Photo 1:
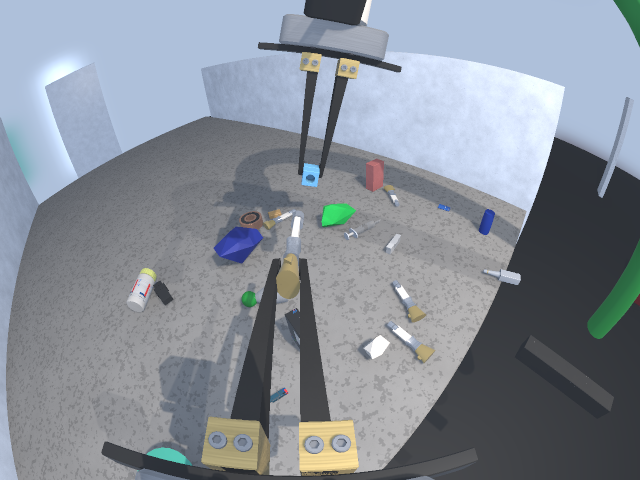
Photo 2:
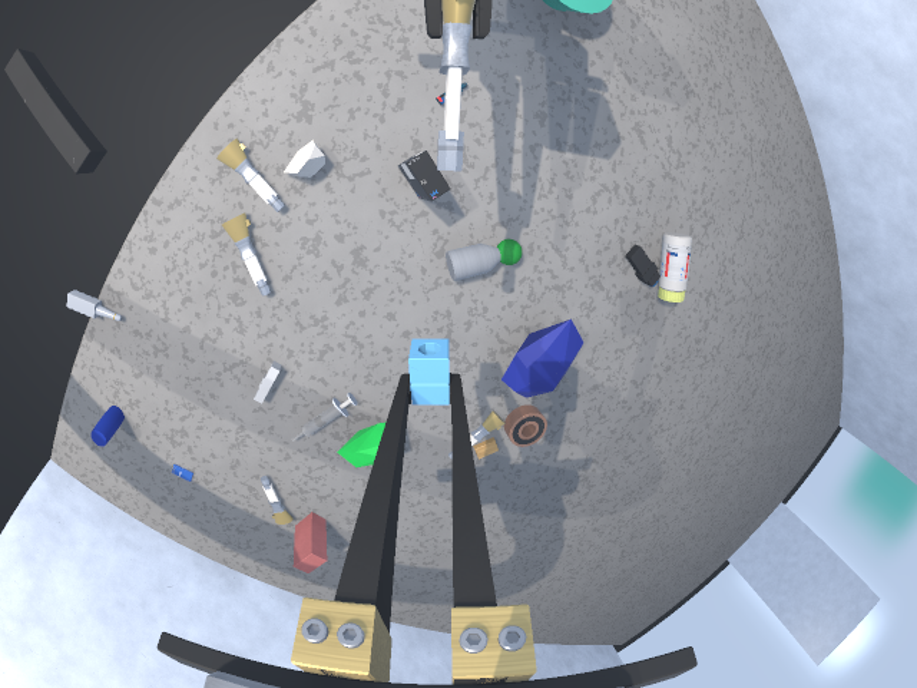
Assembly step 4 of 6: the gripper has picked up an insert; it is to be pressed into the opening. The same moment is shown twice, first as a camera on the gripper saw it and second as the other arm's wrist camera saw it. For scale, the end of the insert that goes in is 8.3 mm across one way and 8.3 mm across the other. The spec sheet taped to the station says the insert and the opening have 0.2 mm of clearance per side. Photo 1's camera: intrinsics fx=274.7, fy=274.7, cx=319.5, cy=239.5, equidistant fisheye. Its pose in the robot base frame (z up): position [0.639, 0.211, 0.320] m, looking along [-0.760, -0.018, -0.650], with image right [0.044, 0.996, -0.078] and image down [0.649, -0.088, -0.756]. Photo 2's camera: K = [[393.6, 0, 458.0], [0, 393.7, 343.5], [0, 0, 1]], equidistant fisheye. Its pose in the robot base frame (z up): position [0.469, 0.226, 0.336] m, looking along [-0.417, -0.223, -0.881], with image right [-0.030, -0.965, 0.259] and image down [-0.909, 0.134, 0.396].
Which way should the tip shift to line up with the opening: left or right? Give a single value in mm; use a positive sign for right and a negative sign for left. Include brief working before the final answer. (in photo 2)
Tip at (449, 170), opening at (429, 348)
Gap along the axis ≈ 68.7 mm
Pushed straight in, it lands at (449, 343)
Its miss has a component of 20.5 px right
Scale that way ≈ 2.47 px/mm
Offset = 20.5 / 2.47 = 8.3 mm
Final answer: -8.3
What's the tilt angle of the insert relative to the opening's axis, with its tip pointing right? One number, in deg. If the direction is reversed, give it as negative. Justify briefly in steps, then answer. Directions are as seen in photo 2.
Tip at (449, 170)
50 mm back along its center line: (456, 33)
If it were straight, that would be at (449, 30)
The difference has a component of 6.7 px right
At about 3.03 px/mm, that's 6.7 / 3.03 = 2.2 mm
Its back end leans asin(2.2 / 50) = 3° that way, so its tip points left
Final answer: -3
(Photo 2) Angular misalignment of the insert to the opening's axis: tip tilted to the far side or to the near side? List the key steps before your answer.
If it were straight, the insert would be seen about 84° from end-on
It's seen about 89° from end-on
Its back end leans 89 - 84 = 5° to the far side, so its tip points to the near side
Final answer: Near side
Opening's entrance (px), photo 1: (310, 178)
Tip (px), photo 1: (298, 215)
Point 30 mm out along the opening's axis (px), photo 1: (310, 191)
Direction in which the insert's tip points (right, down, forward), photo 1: [0.03, -0.62, 0.78]
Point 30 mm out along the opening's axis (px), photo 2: (427, 278)
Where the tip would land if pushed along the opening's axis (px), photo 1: (301, 181)
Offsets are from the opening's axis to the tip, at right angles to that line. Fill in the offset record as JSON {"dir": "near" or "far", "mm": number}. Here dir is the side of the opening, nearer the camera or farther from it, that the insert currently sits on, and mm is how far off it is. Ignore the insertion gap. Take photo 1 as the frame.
{"dir": "far", "mm": 3.0}
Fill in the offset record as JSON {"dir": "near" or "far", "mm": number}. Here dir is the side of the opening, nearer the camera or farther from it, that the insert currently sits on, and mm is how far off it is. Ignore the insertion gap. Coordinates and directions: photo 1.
{"dir": "far", "mm": 3.0}
